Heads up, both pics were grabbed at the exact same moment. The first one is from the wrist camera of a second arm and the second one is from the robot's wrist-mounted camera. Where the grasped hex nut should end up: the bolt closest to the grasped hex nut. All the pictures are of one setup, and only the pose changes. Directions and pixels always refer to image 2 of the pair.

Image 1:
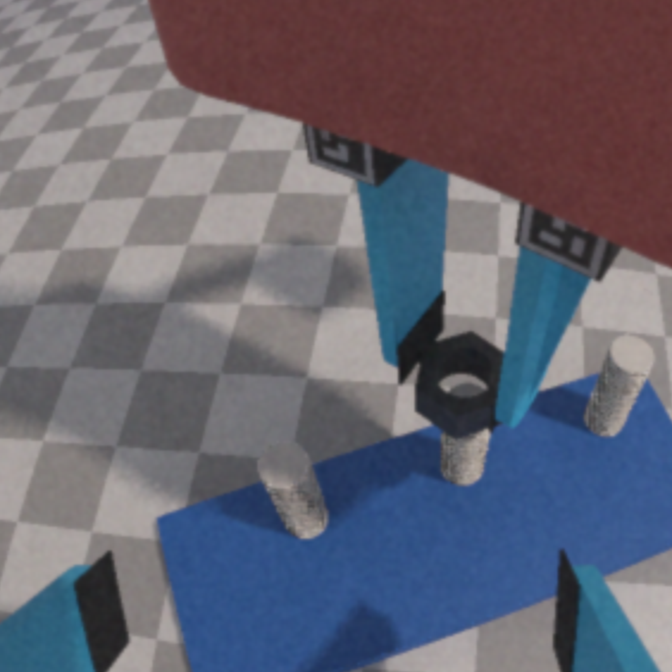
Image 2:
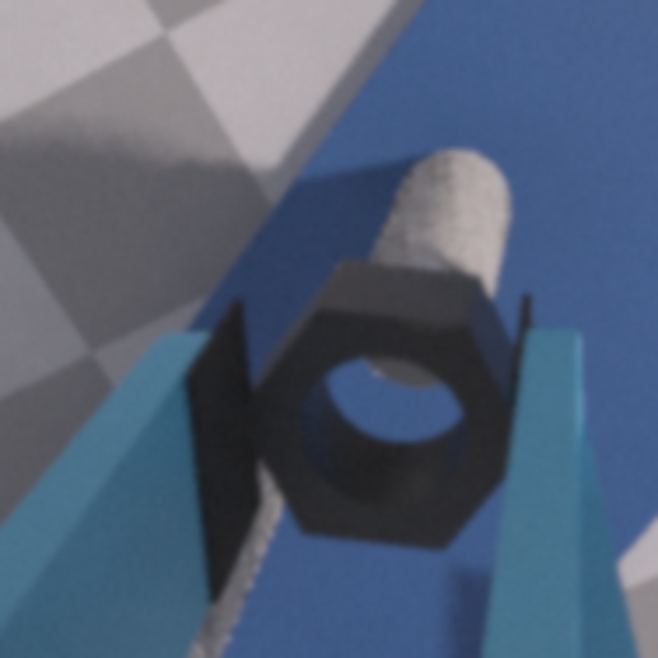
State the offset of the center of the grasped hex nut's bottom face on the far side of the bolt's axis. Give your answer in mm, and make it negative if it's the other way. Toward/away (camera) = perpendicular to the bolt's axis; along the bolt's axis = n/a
2.9
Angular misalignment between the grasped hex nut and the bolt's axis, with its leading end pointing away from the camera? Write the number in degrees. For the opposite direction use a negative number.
0
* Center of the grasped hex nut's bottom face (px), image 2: (401, 373)
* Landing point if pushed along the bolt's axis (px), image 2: (408, 350)
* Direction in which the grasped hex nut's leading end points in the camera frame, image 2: [0.02, -0.30, 0.95]

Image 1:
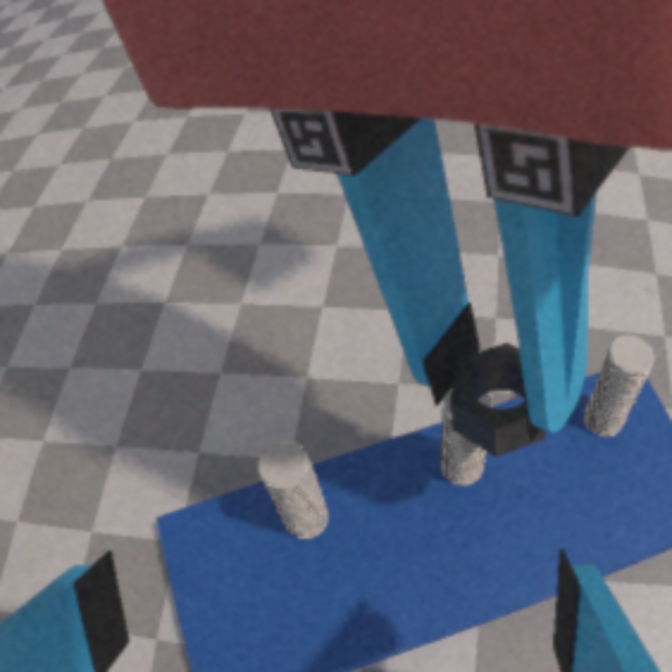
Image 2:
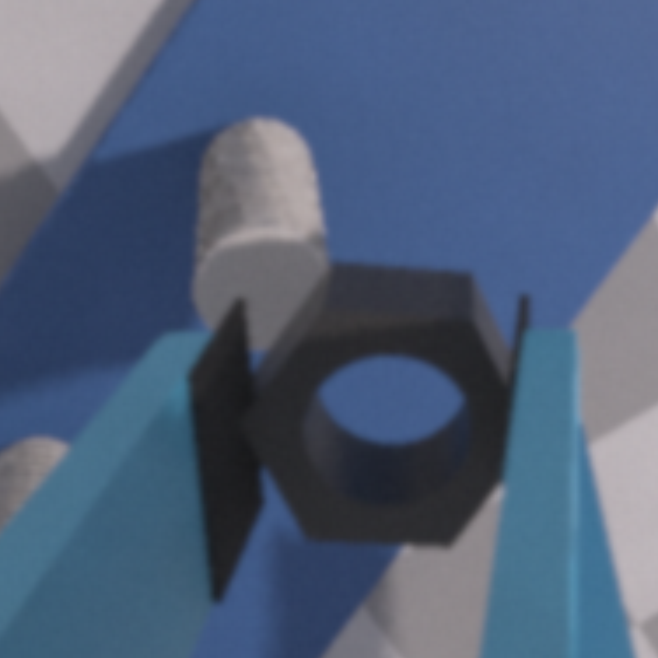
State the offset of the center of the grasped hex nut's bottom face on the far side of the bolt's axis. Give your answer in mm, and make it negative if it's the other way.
6.4
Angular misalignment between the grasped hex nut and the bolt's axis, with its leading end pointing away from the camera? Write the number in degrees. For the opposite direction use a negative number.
3
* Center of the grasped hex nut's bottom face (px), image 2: (393, 374)
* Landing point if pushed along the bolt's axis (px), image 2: (381, 323)
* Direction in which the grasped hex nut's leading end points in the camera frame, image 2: [-0.09, -0.29, 0.95]

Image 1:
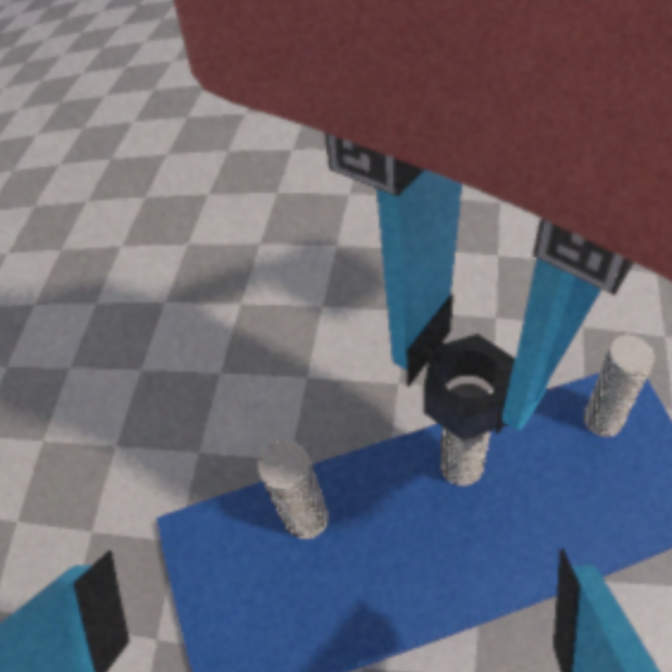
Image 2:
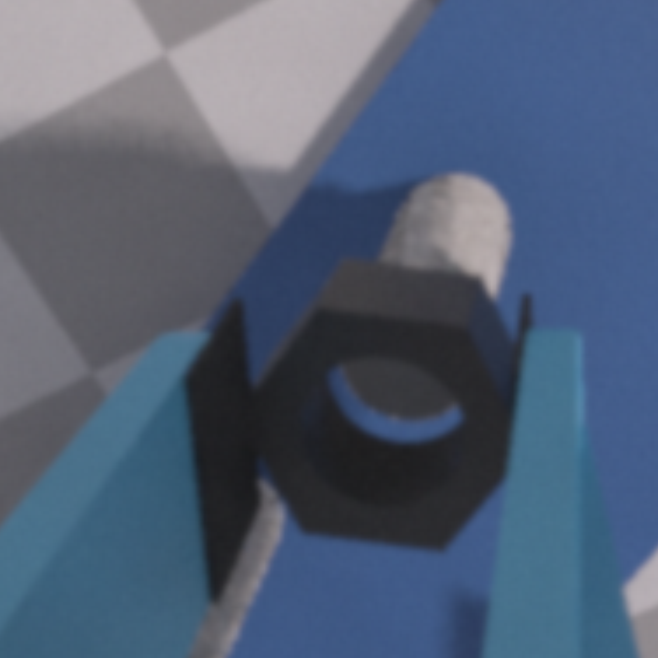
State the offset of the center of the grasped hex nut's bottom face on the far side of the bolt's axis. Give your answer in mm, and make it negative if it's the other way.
0.1
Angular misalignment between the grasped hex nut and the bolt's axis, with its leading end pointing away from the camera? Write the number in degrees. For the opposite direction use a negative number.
0
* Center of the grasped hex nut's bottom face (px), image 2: (403, 373)
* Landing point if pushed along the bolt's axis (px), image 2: (407, 363)
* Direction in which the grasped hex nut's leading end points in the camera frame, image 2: [0.05, -0.30, 0.95]
